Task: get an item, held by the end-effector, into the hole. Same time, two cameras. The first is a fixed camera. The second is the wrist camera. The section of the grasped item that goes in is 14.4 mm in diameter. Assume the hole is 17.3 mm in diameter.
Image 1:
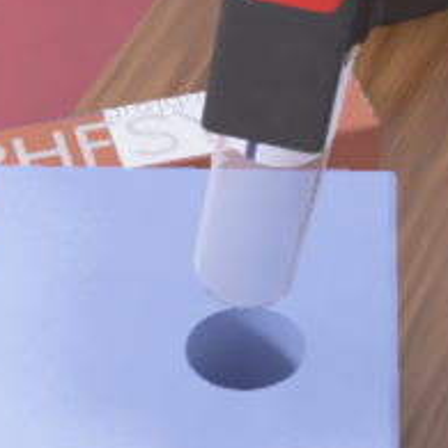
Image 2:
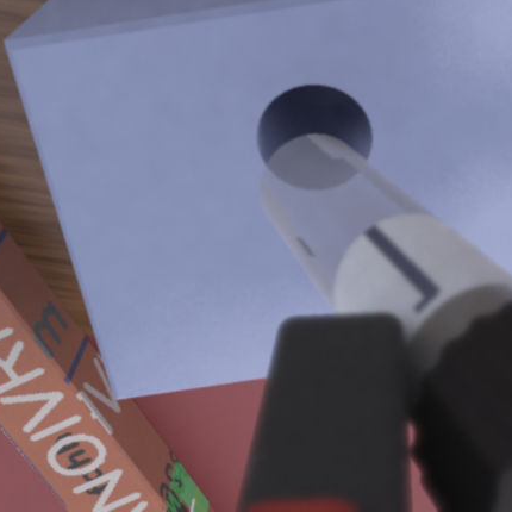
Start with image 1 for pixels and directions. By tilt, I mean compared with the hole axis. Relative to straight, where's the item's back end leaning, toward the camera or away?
It's leaning toward the camera.
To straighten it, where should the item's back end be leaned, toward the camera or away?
It should be leaned away from the camera.
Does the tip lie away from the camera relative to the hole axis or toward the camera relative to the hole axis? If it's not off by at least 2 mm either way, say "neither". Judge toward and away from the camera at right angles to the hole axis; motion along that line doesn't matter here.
neither
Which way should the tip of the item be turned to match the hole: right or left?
Right
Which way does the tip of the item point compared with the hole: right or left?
Left
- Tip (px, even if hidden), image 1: [245, 267]
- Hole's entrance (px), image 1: [245, 347]
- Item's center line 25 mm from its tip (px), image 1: [266, 174]
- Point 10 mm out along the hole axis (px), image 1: [244, 296]
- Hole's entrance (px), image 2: [314, 138]
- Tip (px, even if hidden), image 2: [311, 184]
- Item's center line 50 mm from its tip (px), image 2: [448, 331]
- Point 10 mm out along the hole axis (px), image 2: [311, 167]
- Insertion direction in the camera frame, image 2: [-0.04, -0.35, 0.93]
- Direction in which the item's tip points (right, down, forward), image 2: [-0.33, -0.16, 0.93]
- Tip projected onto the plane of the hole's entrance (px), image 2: [316, 137]
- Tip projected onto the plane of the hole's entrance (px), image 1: [246, 349]
